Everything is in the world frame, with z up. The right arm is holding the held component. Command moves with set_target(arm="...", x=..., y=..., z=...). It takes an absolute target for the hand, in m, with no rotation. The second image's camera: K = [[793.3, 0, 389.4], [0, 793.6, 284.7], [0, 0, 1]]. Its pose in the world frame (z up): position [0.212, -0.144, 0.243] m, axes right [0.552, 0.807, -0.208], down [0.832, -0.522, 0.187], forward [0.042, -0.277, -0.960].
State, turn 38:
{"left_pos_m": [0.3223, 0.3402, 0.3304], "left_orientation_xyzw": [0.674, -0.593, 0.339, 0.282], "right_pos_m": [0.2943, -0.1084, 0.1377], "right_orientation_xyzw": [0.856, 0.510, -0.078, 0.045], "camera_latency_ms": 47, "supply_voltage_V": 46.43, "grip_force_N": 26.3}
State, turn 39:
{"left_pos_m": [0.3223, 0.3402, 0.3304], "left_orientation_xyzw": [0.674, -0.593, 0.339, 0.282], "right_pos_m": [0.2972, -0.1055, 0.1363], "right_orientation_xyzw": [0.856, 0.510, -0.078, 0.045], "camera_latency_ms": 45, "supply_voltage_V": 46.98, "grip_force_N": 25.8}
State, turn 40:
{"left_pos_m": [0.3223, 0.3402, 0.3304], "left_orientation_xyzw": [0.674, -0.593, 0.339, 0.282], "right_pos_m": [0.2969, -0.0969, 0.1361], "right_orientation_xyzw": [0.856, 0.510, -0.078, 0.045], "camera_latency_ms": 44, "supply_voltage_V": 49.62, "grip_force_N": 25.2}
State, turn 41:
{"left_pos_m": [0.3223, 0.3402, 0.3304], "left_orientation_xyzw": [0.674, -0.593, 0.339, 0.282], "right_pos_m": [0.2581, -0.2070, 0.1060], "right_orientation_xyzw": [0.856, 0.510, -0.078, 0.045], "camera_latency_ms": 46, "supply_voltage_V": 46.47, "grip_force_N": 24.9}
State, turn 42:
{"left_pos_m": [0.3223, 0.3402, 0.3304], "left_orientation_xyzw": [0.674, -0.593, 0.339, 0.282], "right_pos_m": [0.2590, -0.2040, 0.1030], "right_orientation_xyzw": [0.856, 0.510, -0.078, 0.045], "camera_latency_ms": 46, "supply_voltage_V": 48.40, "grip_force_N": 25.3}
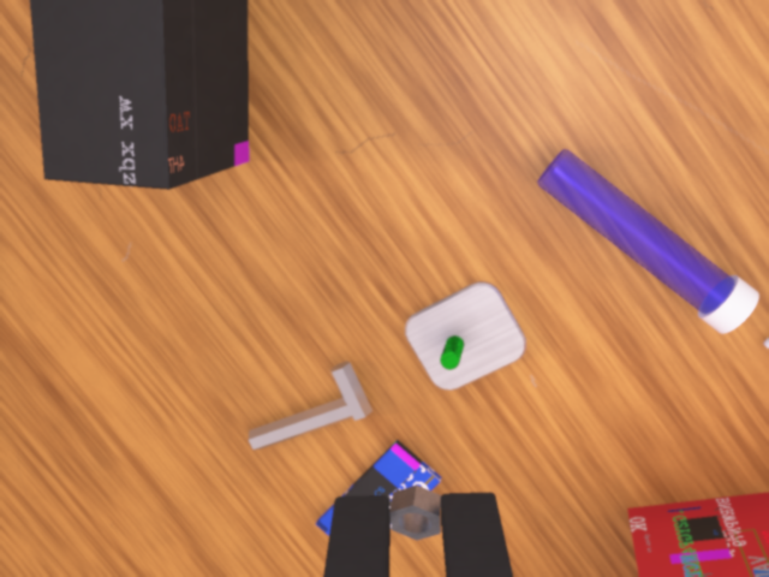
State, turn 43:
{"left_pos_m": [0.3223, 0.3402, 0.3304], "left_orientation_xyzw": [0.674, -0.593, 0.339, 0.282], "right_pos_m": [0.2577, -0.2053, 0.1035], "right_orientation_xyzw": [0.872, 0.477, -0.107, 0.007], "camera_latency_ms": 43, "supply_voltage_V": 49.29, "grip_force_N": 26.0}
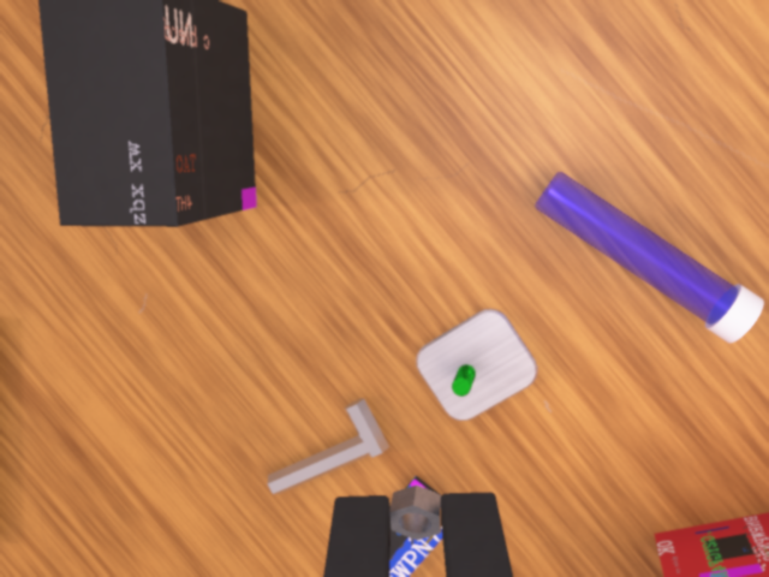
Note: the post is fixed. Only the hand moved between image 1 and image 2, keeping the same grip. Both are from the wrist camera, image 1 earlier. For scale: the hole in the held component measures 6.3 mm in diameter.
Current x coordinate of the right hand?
0.2577
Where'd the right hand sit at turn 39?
[0.2972, -0.1055, 0.1363]
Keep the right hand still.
set_target(arm="right", x=0.2577, y=-0.2053, z=0.1035)
